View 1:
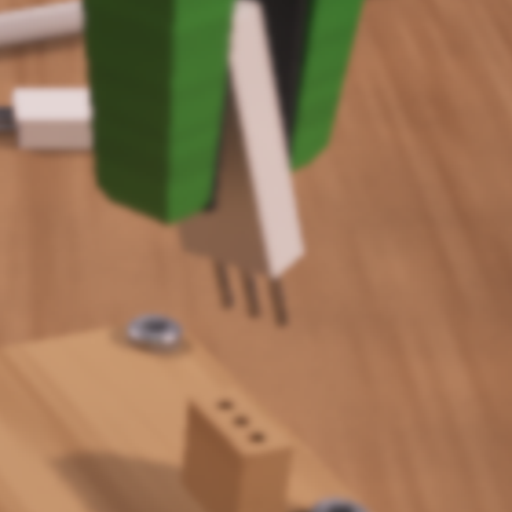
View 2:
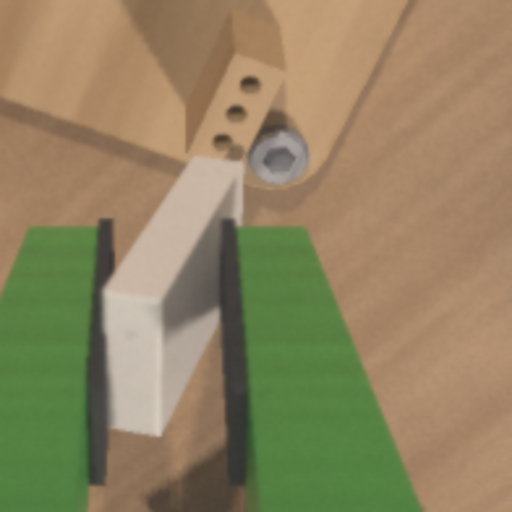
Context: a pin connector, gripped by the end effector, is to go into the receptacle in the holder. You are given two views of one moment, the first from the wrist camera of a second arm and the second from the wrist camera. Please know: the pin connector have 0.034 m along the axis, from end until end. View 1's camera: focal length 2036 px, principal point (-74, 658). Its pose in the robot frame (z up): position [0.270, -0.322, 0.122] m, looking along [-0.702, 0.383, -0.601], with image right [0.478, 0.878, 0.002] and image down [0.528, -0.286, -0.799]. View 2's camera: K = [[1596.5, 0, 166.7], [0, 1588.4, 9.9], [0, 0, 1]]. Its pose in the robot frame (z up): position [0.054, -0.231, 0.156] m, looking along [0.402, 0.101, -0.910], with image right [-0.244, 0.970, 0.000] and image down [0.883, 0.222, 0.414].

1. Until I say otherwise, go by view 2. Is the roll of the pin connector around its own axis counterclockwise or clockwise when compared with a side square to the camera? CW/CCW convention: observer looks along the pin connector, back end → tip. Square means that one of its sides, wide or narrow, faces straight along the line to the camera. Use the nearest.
Counterclockwise

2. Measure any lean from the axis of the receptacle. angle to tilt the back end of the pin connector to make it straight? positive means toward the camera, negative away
-8°

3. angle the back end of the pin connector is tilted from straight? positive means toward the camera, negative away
+8°

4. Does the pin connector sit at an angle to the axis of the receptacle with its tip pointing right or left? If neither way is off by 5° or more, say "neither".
Right

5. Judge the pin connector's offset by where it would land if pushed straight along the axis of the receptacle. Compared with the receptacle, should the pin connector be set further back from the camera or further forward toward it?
Further forward

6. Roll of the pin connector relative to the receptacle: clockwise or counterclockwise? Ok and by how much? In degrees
Counterclockwise, 22°

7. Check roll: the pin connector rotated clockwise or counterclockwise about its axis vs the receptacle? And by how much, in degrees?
Counterclockwise, 22°
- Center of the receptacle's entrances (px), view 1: (240, 420)
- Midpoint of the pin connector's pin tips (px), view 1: (254, 314)
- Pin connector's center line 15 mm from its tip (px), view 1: (228, 184)
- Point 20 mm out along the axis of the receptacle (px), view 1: (259, 241)
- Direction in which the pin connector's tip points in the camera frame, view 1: [0.27, 0.70, 0.66]
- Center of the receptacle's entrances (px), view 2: (235, 114)
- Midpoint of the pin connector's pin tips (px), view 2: (236, 185)
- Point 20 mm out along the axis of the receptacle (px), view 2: (244, 221)
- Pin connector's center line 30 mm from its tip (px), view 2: (144, 342)
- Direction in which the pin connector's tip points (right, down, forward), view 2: [0.27, -0.30, 0.92]
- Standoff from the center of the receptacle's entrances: 12.6 mm
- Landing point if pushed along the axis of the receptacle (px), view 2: (231, 121)
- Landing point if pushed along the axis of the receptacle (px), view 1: (242, 424)
